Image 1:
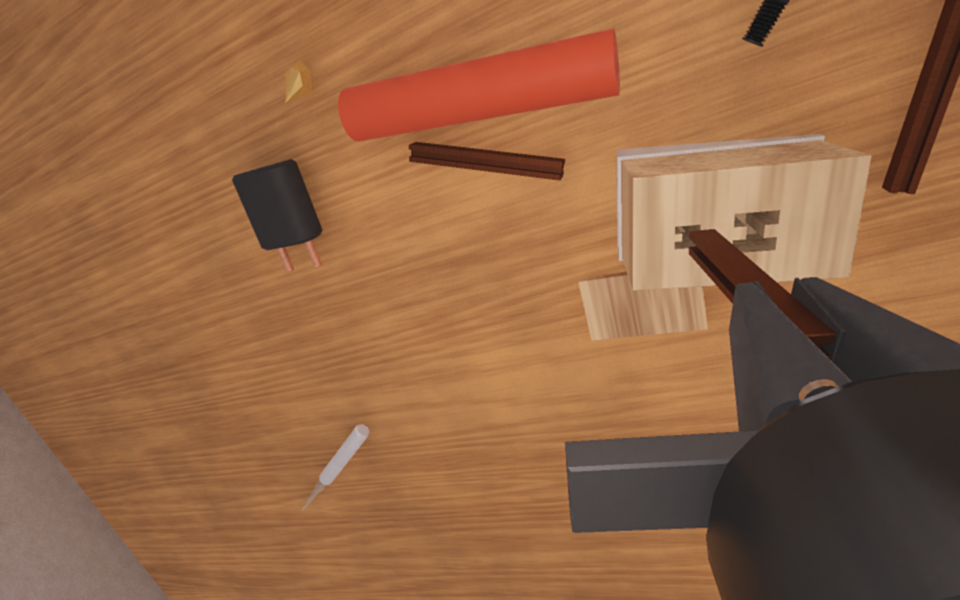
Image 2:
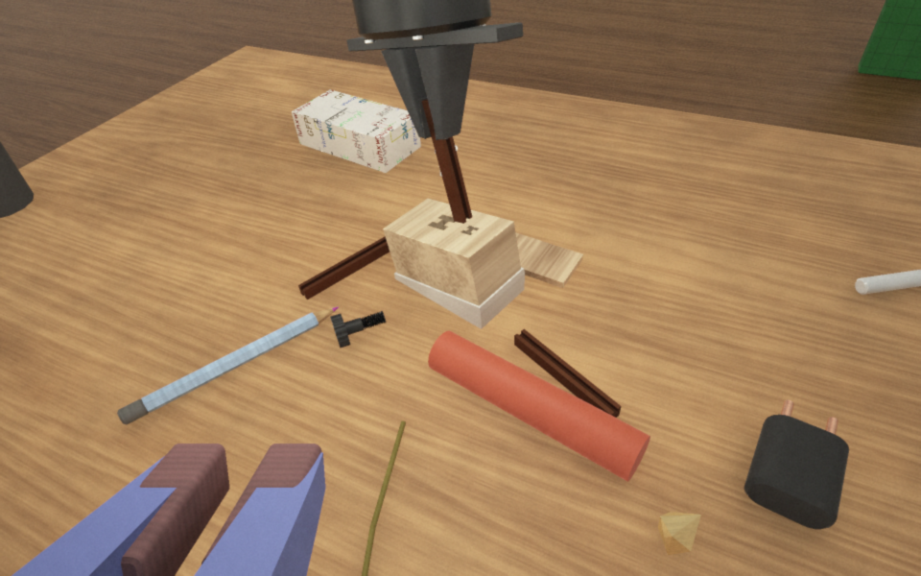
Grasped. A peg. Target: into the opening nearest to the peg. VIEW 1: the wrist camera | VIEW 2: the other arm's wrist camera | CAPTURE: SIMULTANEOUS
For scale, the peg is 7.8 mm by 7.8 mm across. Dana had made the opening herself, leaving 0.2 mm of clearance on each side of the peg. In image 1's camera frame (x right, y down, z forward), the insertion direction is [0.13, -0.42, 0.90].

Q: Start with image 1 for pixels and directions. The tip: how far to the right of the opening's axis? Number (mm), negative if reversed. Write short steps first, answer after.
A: Tip at (701, 241), opening at (687, 237)
Gap along the axis ≈ 6.8 mm
Pushed straight in, it lands at (695, 234)
Its miss has a component of 7.9 px to the right
Scale that way ≈ 3.08 px/mm
Offset = 7.9 / 3.08 = 2.6 mm
Answer: 2.6
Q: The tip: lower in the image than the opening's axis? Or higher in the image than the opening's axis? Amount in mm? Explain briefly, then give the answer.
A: Tip at (701, 241), opening at (687, 237)
Gap along the axis ≈ 6.8 mm
Pushed straight in, it lands at (695, 234)
Its miss has a component of 3.1 px toward the top of the picture
Scale that way ≈ 2.89 px/mm
Offset = 3.1 / 2.89 = 1.1 mm
Answer: 1.1 mm higher
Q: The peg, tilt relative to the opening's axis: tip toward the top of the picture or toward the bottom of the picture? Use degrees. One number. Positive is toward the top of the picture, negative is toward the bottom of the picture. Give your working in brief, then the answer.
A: Tip at (701, 241)
30 mm back along its center line: (736, 276)
If it were straight, that would be at (729, 276)
The difference has a component of 0.3 px toward the top of the picture
At about 3.48 px/mm, that's 0.3 / 3.48 = 0.1 mm
Its tail end leans asin(0.1 / 30) = 0° that way
Answer: 0
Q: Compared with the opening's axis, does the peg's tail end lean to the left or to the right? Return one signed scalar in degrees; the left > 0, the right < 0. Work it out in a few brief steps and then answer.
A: Tip at (701, 241)
30 mm back along its center line: (736, 276)
If it were straight, that would be at (729, 276)
The difference has a component of 7.2 px to the right
At about 3.86 px/mm, that's 7.2 / 3.86 = 1.9 mm
Its tail end leans asin(1.9 / 30) = 4° that way, so its tip points to the left
Answer: -4
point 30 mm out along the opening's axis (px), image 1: (711, 270)
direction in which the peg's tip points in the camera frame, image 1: [0.07, -0.42, 0.90]
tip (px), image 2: (463, 219)
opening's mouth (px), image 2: (469, 230)
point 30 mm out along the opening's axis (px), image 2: (460, 183)
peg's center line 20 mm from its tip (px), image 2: (455, 187)
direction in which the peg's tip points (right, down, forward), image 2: [0.23, 0.81, 0.54]
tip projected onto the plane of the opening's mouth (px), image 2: (465, 229)
